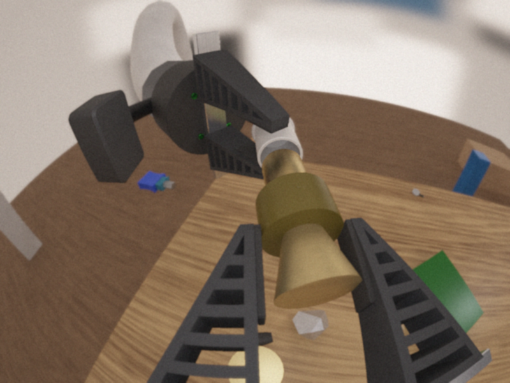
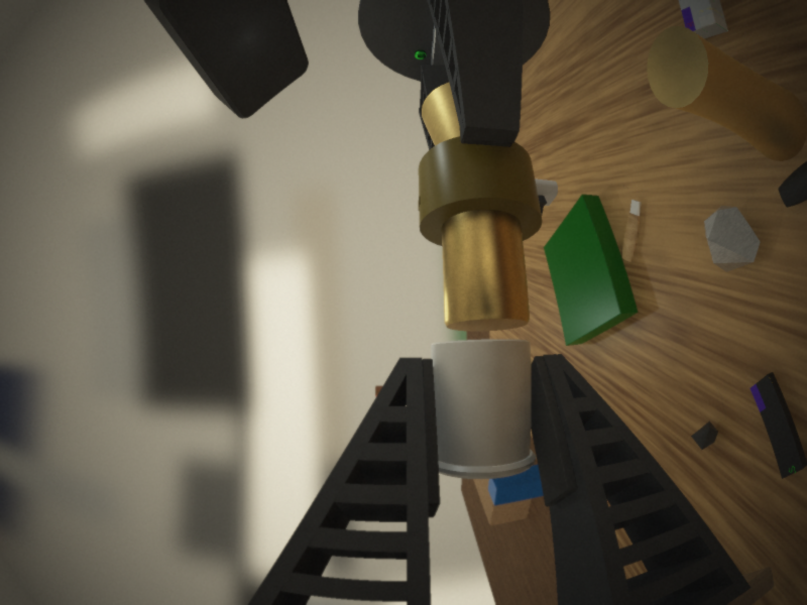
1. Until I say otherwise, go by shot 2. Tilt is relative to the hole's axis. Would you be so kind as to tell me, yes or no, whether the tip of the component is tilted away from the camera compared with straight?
No
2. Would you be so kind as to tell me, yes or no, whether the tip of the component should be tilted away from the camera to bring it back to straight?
Yes
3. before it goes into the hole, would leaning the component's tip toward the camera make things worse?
yes
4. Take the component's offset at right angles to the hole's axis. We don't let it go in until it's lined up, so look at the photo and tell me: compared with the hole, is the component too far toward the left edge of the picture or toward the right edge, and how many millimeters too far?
Toward the right edge, 1.8 mm
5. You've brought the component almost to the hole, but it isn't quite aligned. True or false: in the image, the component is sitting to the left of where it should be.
False
